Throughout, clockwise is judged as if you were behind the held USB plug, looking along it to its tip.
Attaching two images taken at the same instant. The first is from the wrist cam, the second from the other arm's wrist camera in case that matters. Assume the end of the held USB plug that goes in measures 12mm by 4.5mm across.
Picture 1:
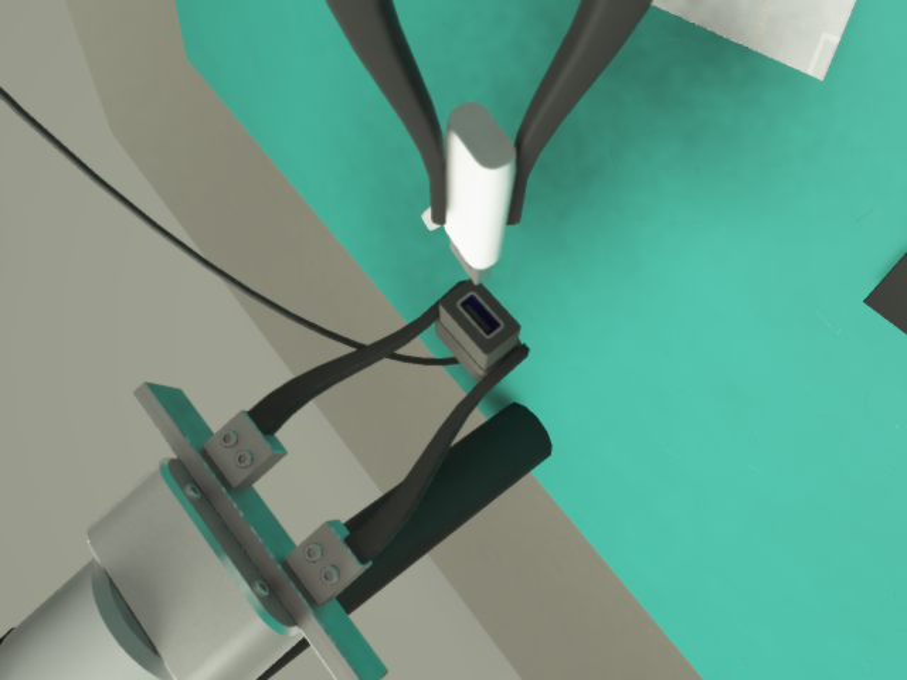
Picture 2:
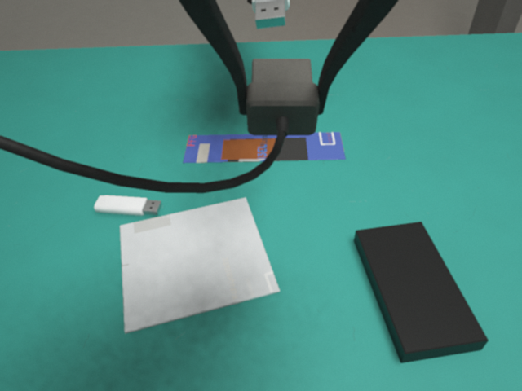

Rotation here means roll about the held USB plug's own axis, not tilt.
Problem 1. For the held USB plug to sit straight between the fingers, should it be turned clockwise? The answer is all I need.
Yes
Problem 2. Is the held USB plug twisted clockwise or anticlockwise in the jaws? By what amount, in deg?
Anticlockwise, 32°
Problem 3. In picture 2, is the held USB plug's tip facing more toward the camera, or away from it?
Toward
